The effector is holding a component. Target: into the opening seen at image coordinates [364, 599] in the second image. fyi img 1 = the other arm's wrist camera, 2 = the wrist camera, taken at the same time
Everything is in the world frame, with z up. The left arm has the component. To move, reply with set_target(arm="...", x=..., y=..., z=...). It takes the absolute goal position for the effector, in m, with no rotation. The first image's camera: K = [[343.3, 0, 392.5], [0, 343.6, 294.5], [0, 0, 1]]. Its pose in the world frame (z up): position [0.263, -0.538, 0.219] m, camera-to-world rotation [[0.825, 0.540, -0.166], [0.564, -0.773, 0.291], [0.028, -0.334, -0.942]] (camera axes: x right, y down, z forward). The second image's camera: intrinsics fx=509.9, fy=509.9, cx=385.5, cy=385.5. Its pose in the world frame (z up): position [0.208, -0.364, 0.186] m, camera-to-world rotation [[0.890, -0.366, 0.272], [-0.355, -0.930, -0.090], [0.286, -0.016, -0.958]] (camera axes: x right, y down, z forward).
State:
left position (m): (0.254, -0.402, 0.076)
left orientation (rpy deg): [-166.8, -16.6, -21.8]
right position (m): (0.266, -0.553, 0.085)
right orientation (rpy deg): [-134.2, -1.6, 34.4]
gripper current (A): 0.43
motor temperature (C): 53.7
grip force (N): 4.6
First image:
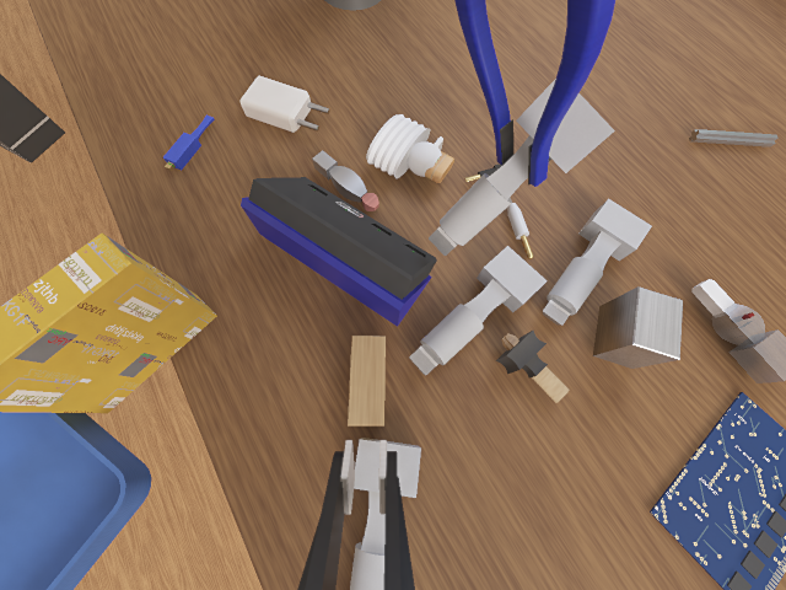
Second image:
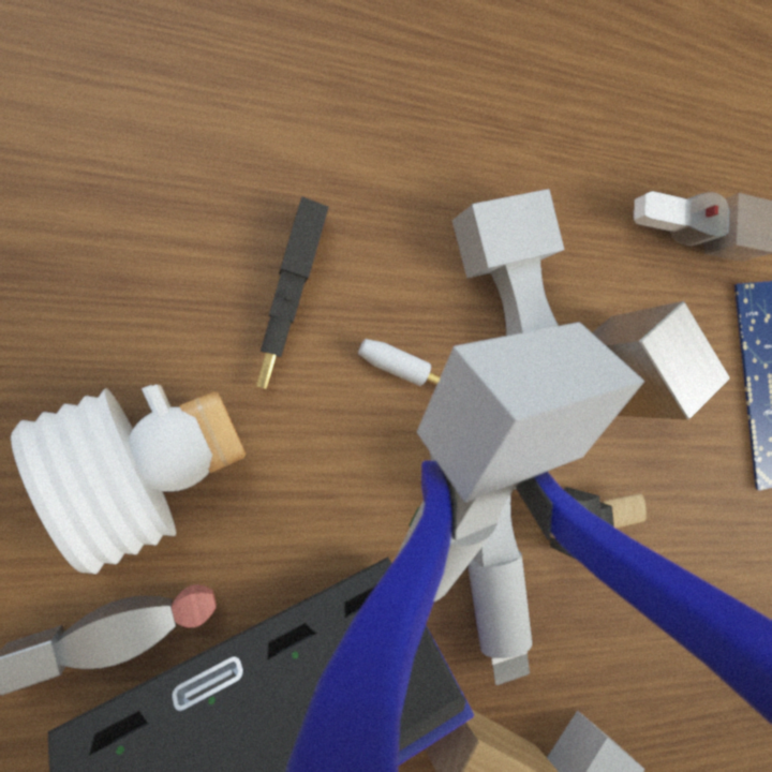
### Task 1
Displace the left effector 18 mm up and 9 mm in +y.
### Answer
set_target(arm="left", x=0.254, y=-0.393, z=0.094)
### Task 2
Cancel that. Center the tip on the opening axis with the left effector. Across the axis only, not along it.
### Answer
set_target(arm="left", x=0.242, y=-0.395, z=0.069)
